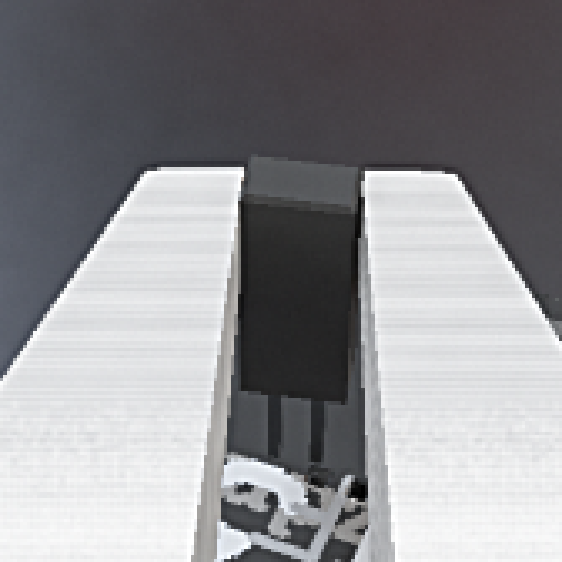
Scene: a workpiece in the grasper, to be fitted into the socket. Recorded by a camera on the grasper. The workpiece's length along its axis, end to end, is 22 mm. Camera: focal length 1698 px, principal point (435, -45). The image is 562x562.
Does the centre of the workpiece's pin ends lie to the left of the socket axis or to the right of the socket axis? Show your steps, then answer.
Leading end at (295, 454), socket at (337, 483)
Gap along the axis ≈ 1.3 mm
Pushed straight in, it lands at (295, 469)
Its miss has a component of 42.8 px to the left
Scale that way ≈ 16.83 px/mm
Offset = 42.8 / 16.83 = 2.5 mm
So: left
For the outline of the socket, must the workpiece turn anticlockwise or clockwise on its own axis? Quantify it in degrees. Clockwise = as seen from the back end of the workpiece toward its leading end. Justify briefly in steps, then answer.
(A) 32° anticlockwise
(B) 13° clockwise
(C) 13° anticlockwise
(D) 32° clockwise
Across its leading end, its midline runs from (268, 451) to (323, 458)
Matched to the socket, that would run from (270, 446) to (321, 463)
So it's rolled about 13° anticlockwise
So: B
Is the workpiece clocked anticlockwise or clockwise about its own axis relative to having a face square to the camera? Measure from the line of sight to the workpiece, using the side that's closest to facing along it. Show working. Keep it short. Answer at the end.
Across its leading end, its midline runs from (268, 451) to (323, 458)
Square to the camera, that would run from (267, 454) to (323, 454)
So it's rolled about 9° clockwise
So: clockwise
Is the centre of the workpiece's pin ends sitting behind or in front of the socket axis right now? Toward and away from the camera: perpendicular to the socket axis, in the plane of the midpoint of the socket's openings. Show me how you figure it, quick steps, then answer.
Leading end at (295, 454), socket at (337, 483)
Gap along the axis ≈ 1.3 mm
Pushed straight in, it lands at (295, 469)
Its miss has a component of 13.7 px away from the viewer
Scale that way ≈ 13.82 px/mm
Offset = 13.7 / 13.82 = 1.0 mm
So: behind
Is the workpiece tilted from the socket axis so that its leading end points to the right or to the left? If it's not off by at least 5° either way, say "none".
none
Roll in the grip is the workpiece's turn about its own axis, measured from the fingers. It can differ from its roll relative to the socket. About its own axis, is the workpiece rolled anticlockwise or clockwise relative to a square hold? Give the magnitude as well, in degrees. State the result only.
clockwise, 9°
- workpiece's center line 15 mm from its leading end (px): (299, 274)
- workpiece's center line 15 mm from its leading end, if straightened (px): (299, 274)
